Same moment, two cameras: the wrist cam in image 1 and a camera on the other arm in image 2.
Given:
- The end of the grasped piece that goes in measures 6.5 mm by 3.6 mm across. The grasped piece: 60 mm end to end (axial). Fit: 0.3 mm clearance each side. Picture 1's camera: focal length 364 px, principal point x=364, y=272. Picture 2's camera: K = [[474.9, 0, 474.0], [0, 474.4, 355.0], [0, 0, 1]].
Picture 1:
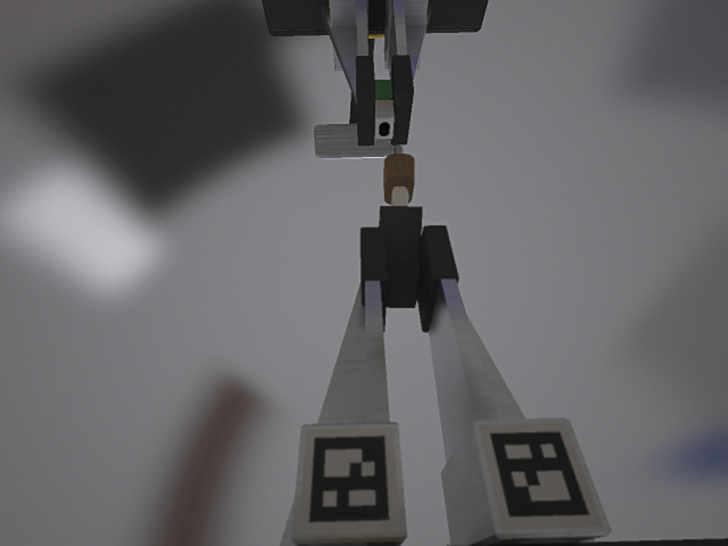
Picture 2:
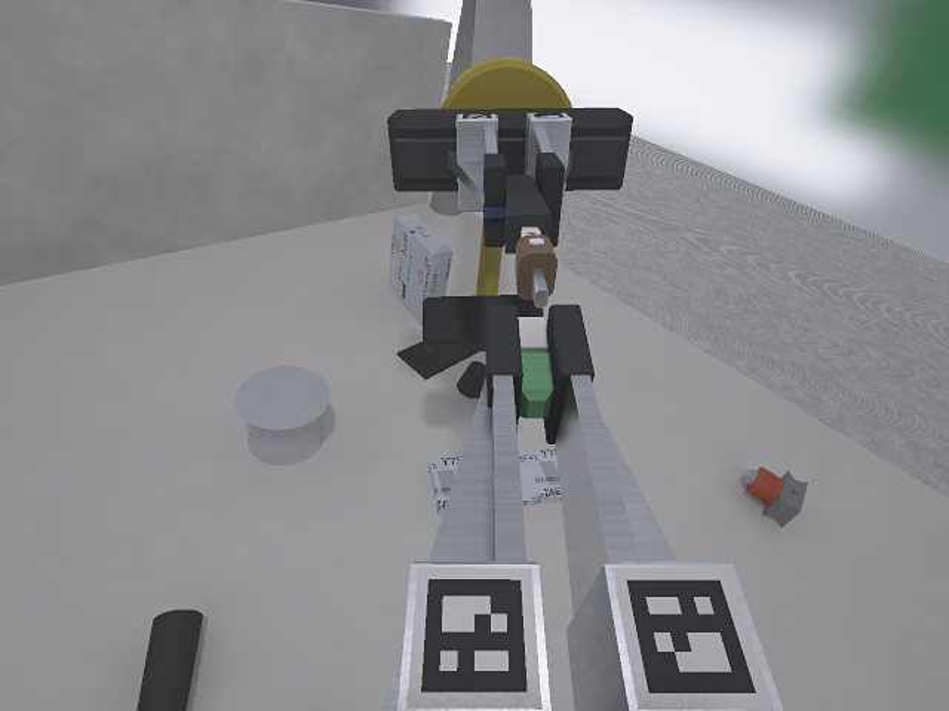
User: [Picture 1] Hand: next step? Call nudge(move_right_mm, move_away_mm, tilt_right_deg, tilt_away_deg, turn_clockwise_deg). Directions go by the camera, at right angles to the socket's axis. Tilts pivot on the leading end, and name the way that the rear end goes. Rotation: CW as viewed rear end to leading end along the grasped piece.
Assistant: nudge(-4.5, -0.2, 3, 1, 0)
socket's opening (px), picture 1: x=384, y=129
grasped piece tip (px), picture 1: x=397, y=151
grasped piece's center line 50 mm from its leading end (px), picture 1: x=401, y=271
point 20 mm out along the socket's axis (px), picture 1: x=387, y=169
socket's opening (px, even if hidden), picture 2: x=527, y=330
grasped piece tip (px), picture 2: x=541, y=299
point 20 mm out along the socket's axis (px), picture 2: x=522, y=278
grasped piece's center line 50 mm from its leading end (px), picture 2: x=520, y=202
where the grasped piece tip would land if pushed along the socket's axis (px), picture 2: x=545, y=331
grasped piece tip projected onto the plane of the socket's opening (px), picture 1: x=396, y=128
